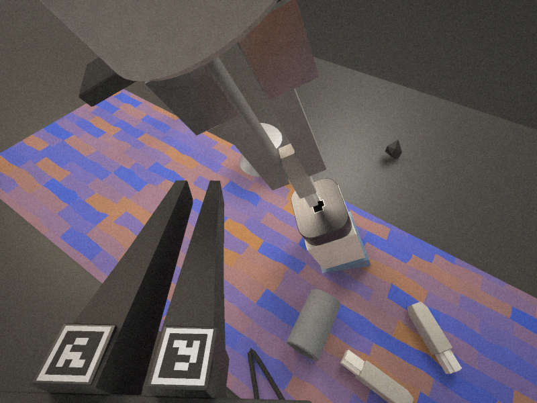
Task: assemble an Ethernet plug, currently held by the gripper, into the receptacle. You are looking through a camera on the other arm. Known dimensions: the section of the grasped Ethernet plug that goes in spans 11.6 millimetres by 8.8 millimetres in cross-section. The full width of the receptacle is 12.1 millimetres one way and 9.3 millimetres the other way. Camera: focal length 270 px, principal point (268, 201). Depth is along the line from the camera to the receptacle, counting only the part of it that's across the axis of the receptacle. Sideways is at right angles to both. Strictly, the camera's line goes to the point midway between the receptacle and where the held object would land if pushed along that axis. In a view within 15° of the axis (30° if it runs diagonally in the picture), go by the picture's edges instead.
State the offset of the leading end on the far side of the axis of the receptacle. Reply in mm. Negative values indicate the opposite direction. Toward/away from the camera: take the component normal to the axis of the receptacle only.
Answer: -1.7
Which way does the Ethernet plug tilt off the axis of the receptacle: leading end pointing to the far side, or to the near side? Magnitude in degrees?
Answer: 7.0° to the near side
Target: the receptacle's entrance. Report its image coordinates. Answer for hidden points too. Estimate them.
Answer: (316, 205)
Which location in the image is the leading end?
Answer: (312, 200)
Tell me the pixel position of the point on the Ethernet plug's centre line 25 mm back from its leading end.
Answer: (302, 180)
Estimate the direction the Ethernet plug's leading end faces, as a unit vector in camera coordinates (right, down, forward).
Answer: [0.41, 0.56, 0.72]
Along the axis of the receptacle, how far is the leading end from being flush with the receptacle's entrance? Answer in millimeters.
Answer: 11.9 mm
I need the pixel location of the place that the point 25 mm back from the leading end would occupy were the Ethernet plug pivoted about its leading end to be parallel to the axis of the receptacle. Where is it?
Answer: (303, 184)
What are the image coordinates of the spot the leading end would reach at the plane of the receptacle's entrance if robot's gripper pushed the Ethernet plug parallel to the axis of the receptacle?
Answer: (316, 207)
